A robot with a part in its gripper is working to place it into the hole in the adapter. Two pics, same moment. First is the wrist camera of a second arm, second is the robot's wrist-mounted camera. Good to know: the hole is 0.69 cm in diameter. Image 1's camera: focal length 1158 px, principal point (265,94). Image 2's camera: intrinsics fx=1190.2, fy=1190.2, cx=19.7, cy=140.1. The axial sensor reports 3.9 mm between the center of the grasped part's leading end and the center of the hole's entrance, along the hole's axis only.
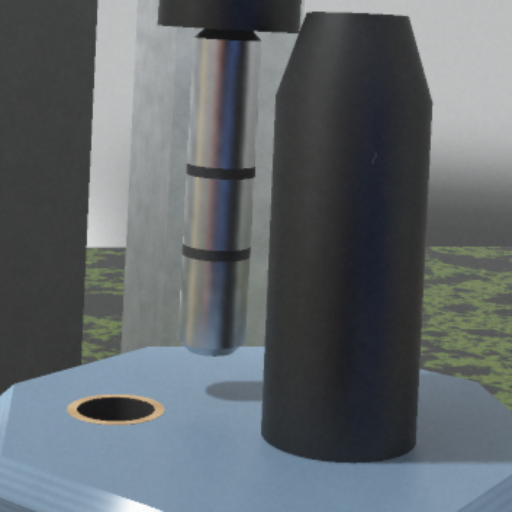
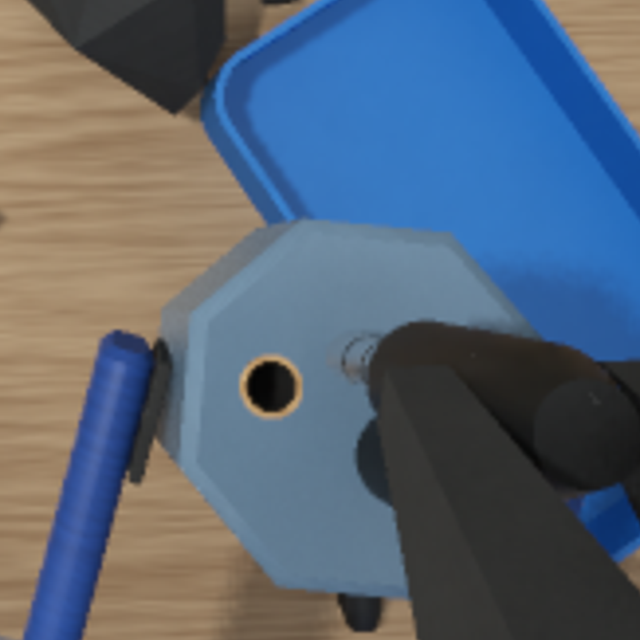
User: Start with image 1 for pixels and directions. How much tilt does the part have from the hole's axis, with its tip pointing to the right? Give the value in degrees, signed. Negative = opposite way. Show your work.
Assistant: Tip at (211,349)
20 mm back along its center line: (222,137)
If it were straight, that would be at (219,136)
The difference has a component of 2.6 px to the right
At about 10.78 px/mm, that's 2.6 / 10.78 = 0.2 mm
Its back end leans asin(0.2 / 20) = 1° that way, so its tip points to the left
So: -1

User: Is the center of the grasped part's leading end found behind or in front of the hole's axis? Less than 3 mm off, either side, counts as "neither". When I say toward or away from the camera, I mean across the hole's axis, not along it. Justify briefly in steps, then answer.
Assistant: Image 1: tip at (211,349), hole at (116,409)
Image 2: tip at (347,356), hole at (271,386)
Let g be the gap along the axis, d the offset away from image 1's camera, and s the offset to the right in image 1
s ≈ 8.4 mm
In image 1 it looks 5.5 mm out along the axis: 0.95 g + 0.3 d - 0.01 s = 5.5
In image 2 it looks -7.6 mm across the axis (down is positive): -0.98 d - 0.22 s = -7.6
Solving: g = 4.0 mm, d = 5.9 mm
So: behind

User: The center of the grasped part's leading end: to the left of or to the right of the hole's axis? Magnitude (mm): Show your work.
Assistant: Tip at (211,349), hole at (116,409)
Gap along the axis ≈ 3.9 mm
Pushed straight in, it lands at (209,391)
Its miss has a component of 92.4 px to the right
Scale that way ≈ 11.03 px/mm
Offset = 92.4 / 11.03 = 8.4 mm
So: 8.4 mm right

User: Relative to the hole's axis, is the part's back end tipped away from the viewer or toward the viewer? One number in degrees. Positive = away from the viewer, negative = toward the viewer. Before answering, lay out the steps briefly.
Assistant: Tip at (211,349)
20 mm back along its center line: (222,137)
If it were straight, that would be at (219,136)
The difference has a component of 0.5 px toward the viewer
At about 0.95 px/mm, that's 0.5 / 0.95 = 0.5 mm
Its back end leans asin(0.5 / 20) = 1° that way, so its tip points away from the viewer
So: -1
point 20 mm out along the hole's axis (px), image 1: (124,183)
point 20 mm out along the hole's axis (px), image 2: (307,402)
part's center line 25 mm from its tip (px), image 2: (411,376)
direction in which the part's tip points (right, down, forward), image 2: [-0.01, 0.09, 1.00]
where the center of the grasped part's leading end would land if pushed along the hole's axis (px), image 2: (339,354)

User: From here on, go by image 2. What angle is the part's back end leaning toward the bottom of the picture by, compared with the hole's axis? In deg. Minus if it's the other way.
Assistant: 2

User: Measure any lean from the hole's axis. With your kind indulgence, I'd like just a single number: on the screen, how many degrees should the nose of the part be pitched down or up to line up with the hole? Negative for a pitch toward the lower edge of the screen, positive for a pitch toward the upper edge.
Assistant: -2°
